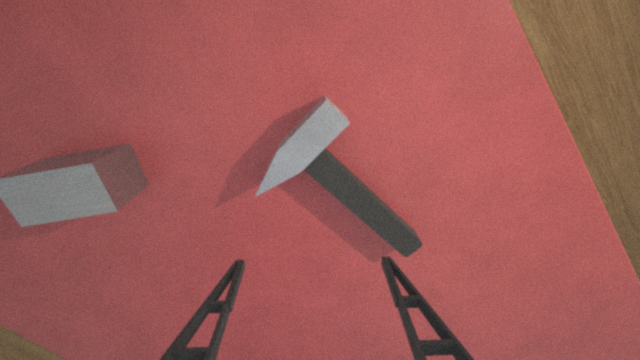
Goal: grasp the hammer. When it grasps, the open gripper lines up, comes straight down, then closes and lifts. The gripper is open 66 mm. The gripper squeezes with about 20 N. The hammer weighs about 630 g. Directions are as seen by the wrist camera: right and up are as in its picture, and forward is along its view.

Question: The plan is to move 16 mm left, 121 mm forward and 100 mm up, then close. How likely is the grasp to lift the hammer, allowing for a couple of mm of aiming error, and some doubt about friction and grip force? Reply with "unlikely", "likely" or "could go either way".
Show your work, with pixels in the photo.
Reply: Open fingertips: (262, 113) and (335, 112)
Their height above the table: 14 mm
Way in: a finger hits the hammer at (337, 114).
Answer: unlikely

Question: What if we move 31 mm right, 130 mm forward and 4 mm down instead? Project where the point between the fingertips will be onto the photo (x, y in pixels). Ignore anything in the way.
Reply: (349, 225)

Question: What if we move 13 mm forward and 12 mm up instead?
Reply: (314, 232)
